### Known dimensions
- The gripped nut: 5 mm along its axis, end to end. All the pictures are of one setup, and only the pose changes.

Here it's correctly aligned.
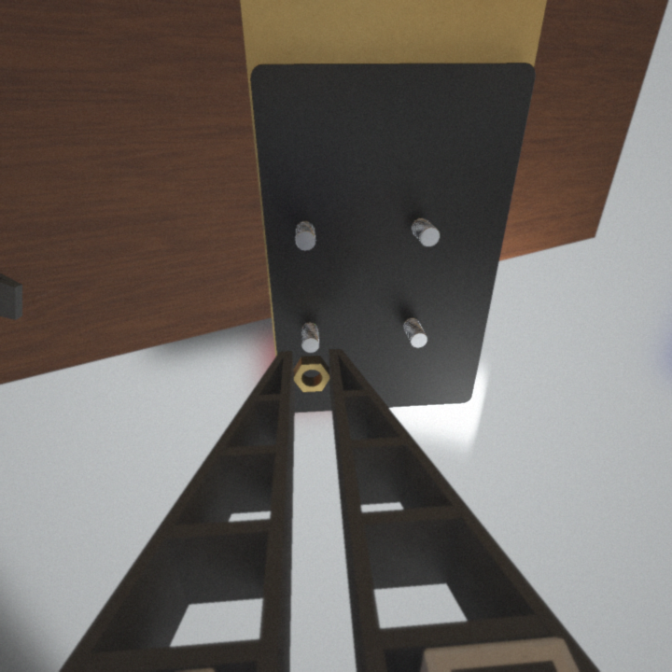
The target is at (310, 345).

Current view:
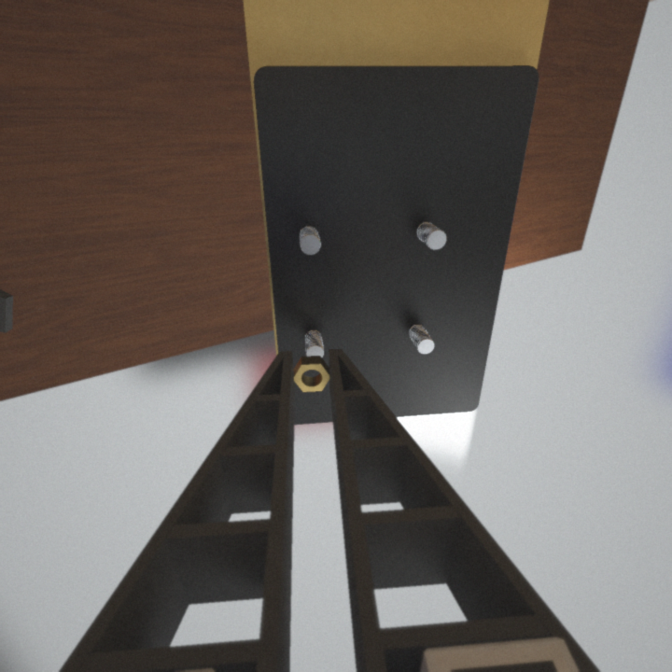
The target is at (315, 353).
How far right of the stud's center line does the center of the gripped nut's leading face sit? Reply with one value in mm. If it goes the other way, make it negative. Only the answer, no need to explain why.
-2
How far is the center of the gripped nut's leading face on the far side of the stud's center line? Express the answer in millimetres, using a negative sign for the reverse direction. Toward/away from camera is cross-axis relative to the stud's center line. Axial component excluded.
0
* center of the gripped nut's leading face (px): (311, 368)

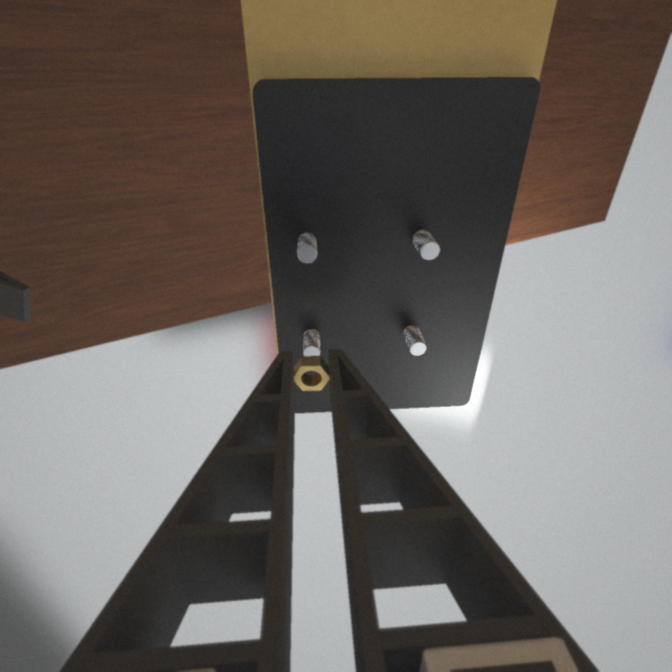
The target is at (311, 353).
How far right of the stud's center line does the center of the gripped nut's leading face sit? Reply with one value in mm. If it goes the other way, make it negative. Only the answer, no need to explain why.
0
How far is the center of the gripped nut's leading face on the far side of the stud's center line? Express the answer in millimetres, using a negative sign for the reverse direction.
-5
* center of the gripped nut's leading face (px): (311, 367)

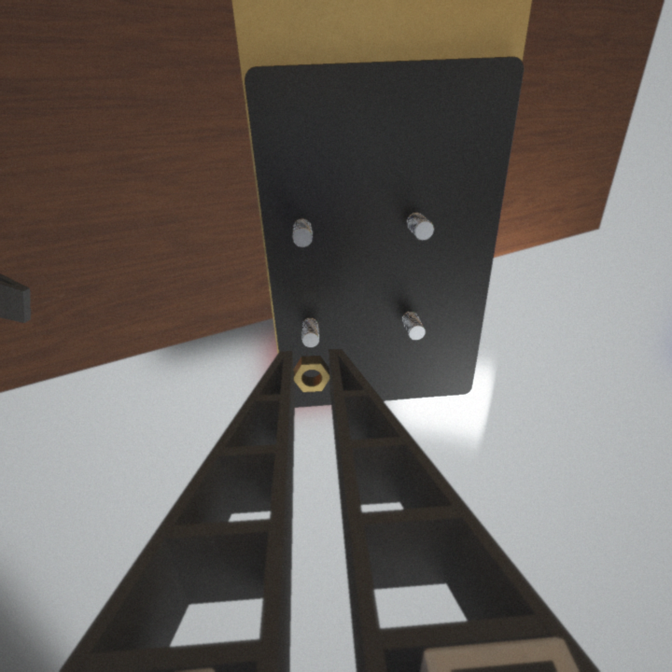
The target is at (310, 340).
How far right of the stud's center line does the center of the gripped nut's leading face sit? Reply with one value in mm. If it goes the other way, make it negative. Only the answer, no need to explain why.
0
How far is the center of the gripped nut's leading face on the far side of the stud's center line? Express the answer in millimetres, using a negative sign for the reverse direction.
0
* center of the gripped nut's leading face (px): (311, 368)

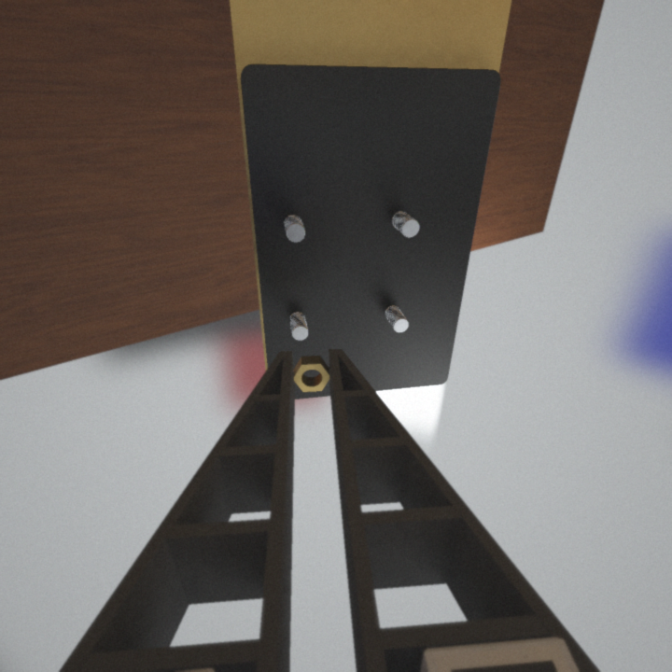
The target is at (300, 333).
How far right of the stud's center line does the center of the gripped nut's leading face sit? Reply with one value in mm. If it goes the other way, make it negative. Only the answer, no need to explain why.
1
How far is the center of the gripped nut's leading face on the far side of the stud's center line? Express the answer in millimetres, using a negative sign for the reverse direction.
0
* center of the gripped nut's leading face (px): (311, 368)

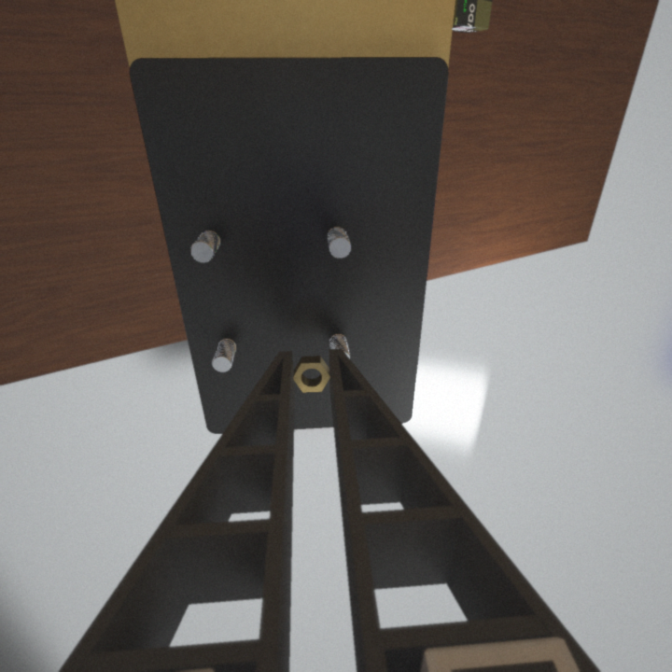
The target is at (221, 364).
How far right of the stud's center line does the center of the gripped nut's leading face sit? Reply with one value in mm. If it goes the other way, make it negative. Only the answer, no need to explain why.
27
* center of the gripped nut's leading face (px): (311, 369)

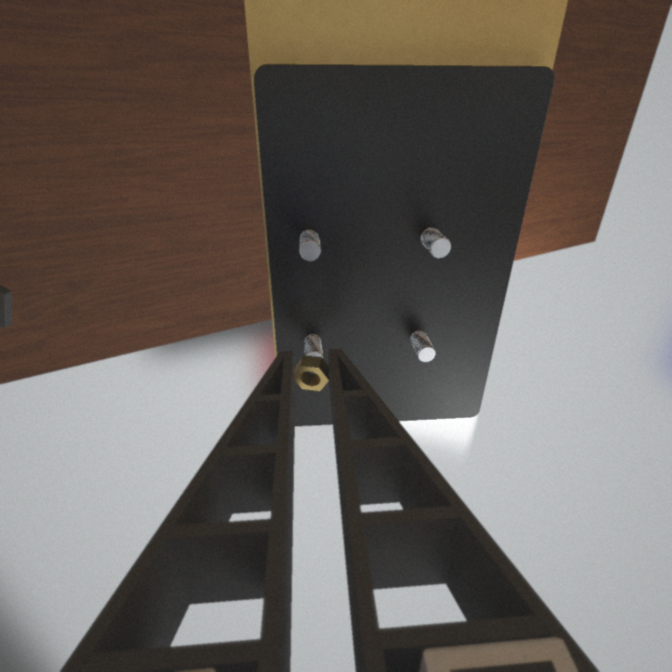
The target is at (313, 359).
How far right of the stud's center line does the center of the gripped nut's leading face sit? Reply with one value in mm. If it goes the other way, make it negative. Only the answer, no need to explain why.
0
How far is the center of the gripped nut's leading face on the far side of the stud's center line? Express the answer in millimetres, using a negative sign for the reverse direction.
-1
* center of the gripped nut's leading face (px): (313, 367)

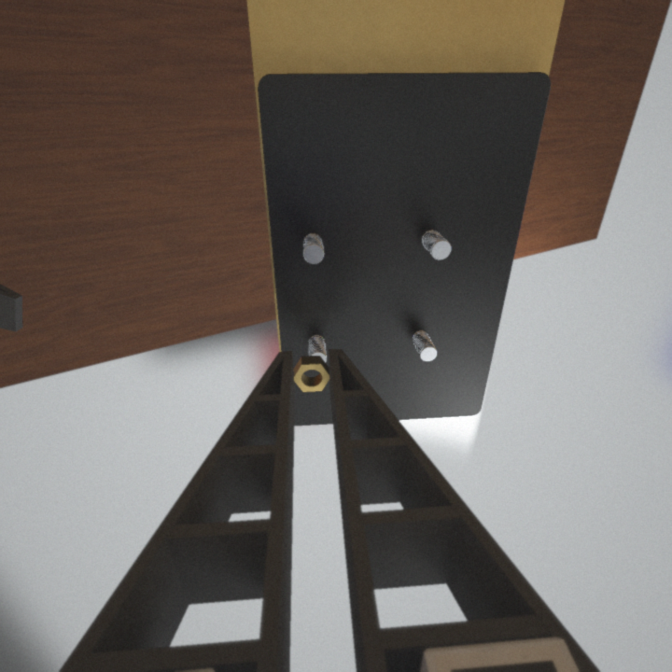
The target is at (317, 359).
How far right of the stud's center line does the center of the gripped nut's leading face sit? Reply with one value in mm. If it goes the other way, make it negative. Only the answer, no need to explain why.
-2
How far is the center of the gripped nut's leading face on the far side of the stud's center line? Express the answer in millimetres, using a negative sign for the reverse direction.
-2
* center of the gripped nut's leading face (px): (311, 368)
